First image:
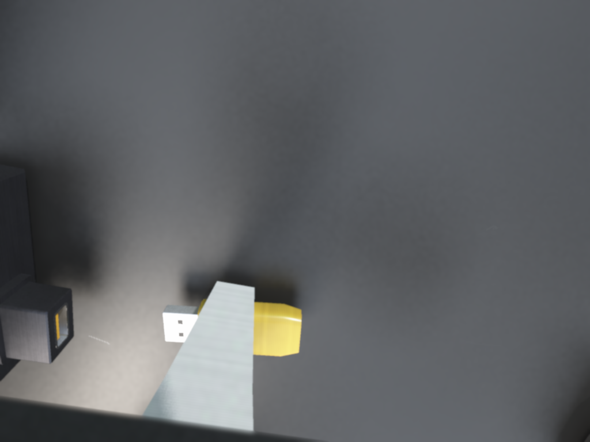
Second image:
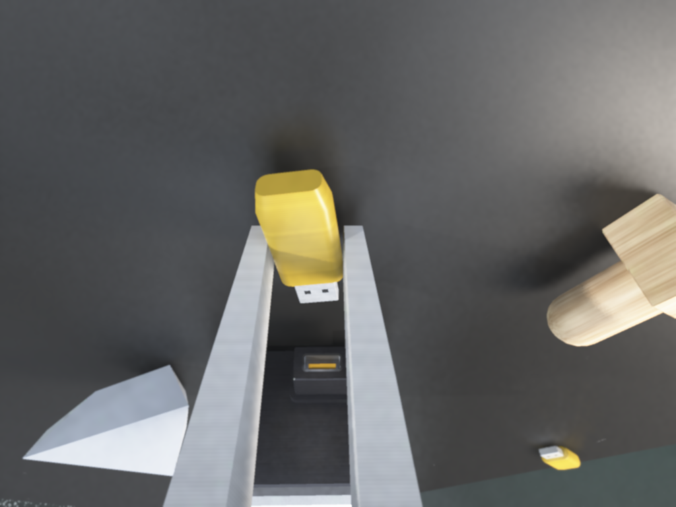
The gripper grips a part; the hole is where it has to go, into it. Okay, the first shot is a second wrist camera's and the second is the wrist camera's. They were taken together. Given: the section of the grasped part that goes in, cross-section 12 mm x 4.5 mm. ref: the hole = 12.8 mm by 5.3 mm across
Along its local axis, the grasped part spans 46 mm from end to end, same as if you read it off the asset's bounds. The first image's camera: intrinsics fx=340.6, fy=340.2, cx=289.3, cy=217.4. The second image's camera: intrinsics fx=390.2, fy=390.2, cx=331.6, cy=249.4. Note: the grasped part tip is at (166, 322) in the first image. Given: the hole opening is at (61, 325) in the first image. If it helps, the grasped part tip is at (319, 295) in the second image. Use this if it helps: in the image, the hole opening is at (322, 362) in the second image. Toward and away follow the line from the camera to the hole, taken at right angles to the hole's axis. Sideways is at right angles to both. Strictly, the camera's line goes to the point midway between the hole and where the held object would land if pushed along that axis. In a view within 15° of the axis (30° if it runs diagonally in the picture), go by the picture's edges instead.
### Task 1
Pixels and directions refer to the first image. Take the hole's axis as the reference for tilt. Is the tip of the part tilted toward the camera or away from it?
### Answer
away
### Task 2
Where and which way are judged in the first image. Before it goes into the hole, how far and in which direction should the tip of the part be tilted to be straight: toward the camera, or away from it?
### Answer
6° toward the camera
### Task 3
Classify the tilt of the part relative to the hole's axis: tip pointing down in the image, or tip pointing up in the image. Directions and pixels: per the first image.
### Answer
Down
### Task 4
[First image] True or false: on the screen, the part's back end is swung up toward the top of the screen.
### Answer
True
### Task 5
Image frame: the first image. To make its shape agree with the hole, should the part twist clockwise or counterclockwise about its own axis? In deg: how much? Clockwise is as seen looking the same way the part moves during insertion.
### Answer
0 degrees
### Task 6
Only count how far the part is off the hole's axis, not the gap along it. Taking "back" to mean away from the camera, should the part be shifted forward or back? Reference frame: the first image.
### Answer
forward
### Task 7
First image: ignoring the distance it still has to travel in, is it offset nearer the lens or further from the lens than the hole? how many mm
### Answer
further from the lens, 5 mm
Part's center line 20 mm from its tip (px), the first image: (224, 326)
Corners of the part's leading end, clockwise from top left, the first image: (167, 304), (169, 332), (165, 341), (162, 312)
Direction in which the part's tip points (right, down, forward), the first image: [-1.00, -0.06, -0.01]
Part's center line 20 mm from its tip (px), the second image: (308, 255)
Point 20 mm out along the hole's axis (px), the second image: (321, 334)
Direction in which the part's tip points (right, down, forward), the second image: [0.13, 0.64, 0.75]
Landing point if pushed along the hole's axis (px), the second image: (320, 342)
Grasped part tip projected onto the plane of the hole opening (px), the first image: (76, 308)
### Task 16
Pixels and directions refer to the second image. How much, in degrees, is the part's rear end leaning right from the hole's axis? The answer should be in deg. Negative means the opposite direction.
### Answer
-8
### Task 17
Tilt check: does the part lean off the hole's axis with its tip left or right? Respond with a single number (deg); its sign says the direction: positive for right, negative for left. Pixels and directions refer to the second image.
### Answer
8
